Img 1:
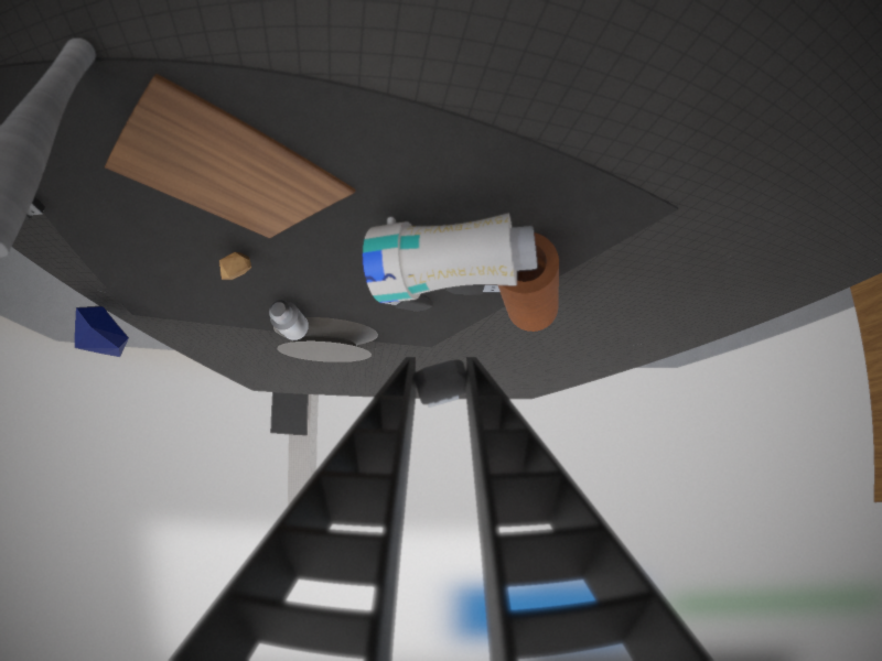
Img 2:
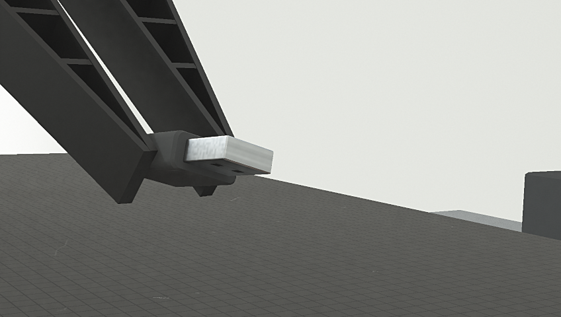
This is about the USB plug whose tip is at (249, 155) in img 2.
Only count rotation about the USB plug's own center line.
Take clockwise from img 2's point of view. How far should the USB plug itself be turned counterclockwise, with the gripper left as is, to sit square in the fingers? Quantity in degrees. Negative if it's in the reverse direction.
+16
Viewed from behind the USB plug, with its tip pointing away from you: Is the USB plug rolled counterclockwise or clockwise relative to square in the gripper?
Counterclockwise
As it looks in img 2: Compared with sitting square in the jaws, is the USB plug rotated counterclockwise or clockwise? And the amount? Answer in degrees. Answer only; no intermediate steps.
16° clockwise
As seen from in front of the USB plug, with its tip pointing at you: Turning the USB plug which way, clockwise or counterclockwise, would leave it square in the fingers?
Counterclockwise
